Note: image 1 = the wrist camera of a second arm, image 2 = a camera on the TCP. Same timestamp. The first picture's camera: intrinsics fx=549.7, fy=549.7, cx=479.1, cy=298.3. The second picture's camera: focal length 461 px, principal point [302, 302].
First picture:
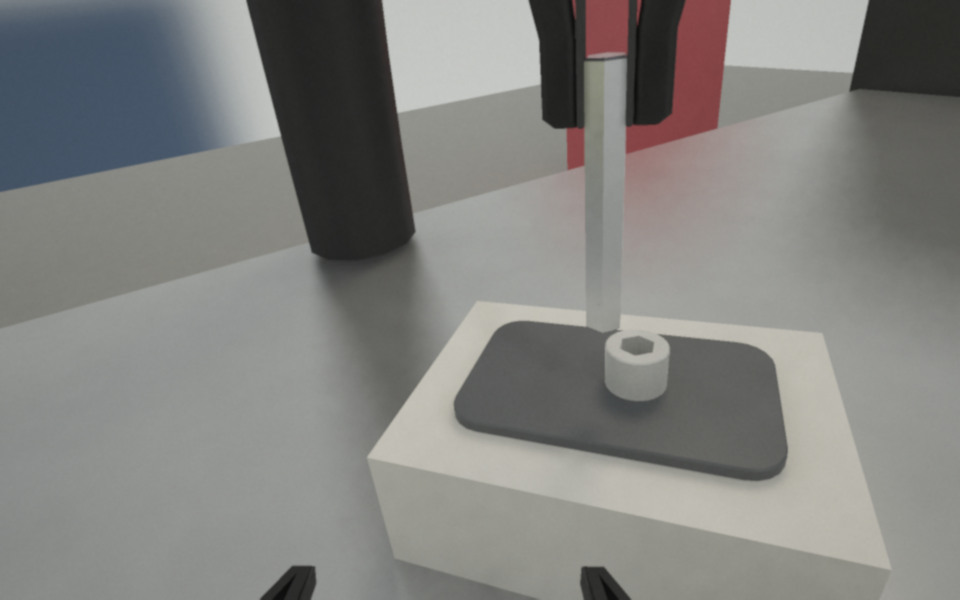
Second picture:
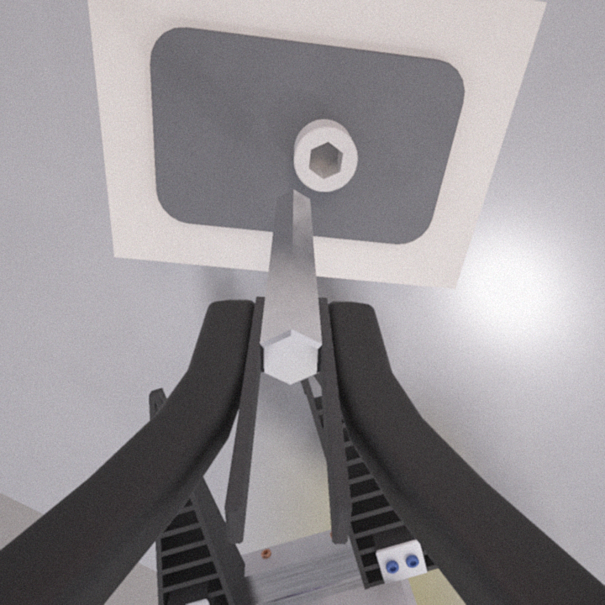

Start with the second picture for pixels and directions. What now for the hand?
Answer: Turn the grasped hex bit 5° clockwise, as seen from its tail end. Shift the grasped hex bit 9.8 mm right and 8.0 mm toward the camera. Then slide it straight in.
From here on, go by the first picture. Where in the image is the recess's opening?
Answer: [637, 345]
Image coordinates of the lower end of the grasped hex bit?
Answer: [603, 323]
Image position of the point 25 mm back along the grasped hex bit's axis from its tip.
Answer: [604, 235]
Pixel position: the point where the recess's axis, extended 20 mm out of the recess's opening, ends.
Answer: [639, 283]
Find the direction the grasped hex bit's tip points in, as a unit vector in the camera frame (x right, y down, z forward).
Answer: [0.10, 0.87, 0.49]
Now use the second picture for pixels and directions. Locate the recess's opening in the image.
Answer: [325, 160]
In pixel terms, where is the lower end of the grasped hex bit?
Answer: [293, 207]
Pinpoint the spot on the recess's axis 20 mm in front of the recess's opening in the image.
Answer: [330, 181]
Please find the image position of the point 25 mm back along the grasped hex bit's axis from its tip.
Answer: [292, 245]
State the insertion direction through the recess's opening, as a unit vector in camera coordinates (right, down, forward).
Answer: [-0.01, -0.51, 0.86]
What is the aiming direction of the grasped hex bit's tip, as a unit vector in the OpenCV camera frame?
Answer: [-0.01, -0.51, 0.86]
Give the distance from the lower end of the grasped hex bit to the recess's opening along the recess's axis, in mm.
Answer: 12.4 mm
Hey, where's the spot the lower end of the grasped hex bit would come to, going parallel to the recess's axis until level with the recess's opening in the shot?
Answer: [293, 193]
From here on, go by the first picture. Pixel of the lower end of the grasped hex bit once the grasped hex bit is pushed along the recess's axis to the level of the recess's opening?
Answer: [603, 362]
